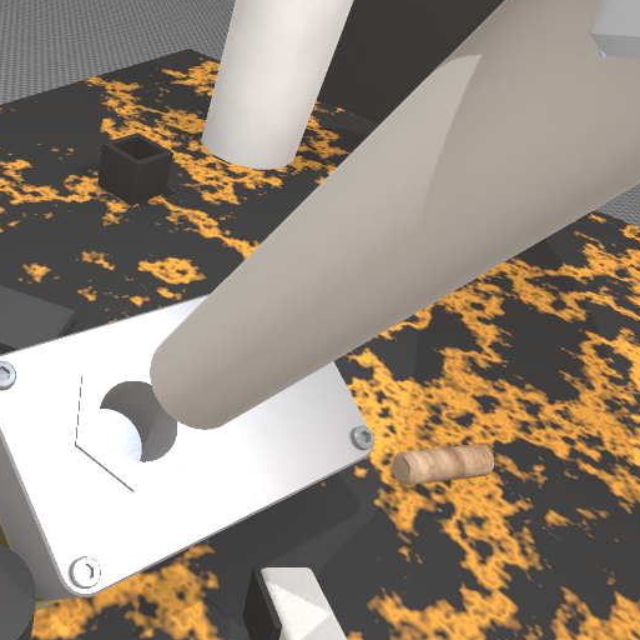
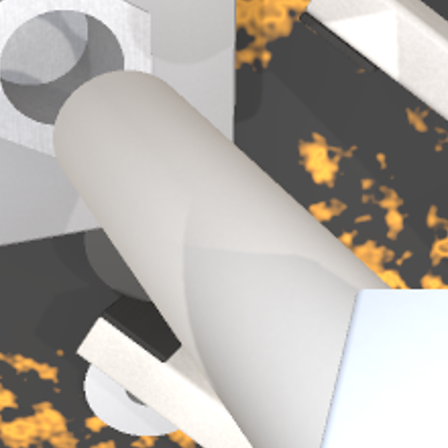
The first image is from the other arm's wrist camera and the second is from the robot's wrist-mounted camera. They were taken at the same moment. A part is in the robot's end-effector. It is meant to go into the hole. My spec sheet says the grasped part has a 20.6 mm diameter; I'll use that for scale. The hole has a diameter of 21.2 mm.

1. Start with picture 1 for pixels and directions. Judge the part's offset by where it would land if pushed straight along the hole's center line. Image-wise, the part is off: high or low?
Low

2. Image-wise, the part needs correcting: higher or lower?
Higher
